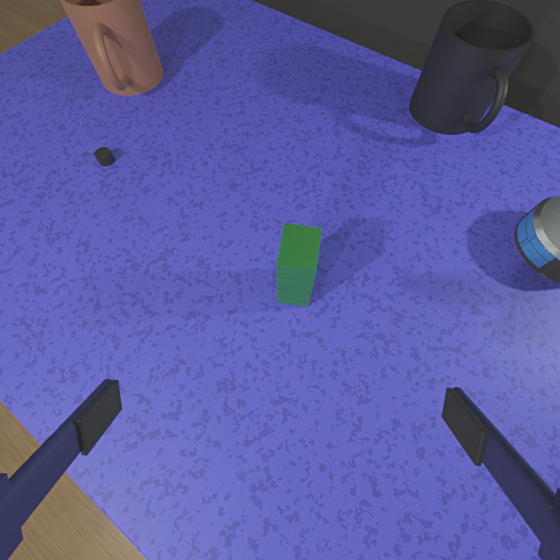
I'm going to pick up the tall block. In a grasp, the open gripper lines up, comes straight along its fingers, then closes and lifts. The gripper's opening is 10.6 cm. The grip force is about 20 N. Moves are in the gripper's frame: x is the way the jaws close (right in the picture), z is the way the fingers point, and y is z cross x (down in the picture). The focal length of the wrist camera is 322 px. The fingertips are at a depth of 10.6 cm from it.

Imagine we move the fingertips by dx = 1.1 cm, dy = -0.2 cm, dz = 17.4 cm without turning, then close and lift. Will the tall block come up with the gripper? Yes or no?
Yes
